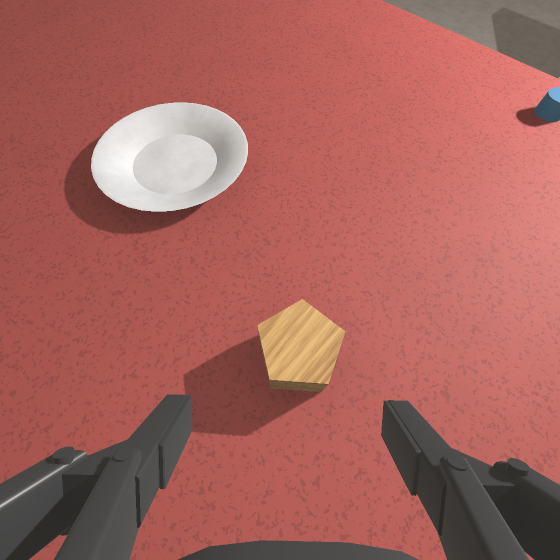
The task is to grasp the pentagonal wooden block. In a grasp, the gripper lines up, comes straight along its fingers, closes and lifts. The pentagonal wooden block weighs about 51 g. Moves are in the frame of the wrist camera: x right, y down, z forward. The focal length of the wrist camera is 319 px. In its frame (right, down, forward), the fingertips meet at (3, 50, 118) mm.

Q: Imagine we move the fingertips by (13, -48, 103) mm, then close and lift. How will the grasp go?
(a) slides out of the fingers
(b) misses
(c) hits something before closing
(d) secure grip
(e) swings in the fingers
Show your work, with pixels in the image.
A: Open fingertips: (251, 282) and (353, 284)
Their height above the table: 49 mm
Way in: clear.
Between the pads: nothing. They close 16 mm to the side of it.
Answer: b

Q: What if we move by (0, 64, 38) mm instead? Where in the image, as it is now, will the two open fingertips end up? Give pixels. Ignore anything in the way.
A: (213, 512) and (357, 516)

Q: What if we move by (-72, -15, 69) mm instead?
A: (101, 338) and (221, 341)

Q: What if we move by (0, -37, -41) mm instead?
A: (146, 328) and (435, 335)

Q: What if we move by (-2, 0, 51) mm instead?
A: (214, 372) and (347, 375)
